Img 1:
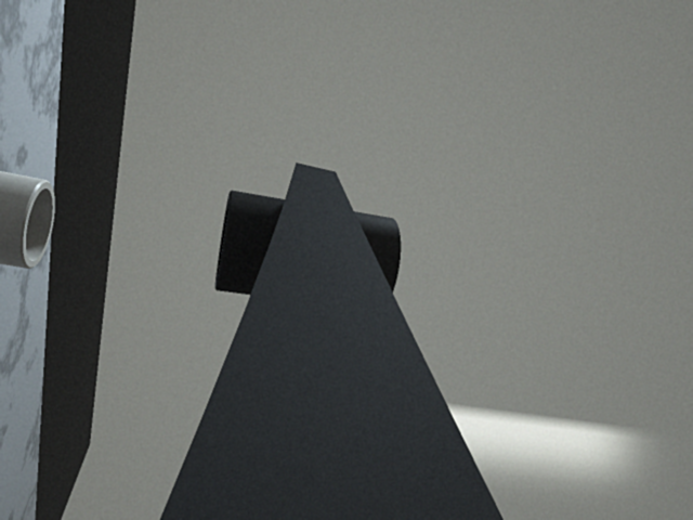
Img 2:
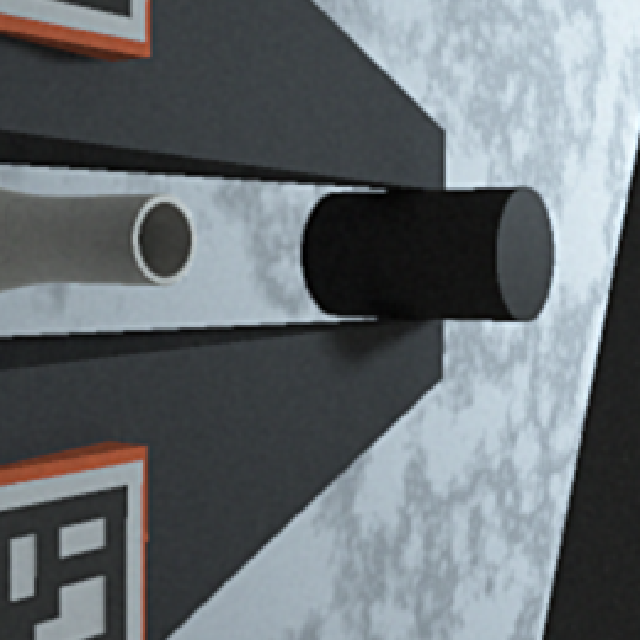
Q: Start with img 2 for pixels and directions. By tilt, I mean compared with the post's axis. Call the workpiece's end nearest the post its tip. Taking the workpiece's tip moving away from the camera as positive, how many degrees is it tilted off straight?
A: -2°
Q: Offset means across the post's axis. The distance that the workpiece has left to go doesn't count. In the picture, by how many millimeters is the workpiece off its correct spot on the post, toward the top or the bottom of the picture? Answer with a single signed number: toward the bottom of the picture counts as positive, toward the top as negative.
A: +2 mm
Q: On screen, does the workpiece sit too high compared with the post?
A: No
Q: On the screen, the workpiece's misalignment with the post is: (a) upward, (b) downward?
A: (b) downward
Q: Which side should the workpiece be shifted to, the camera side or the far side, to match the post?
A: The camera side, 5 mm.
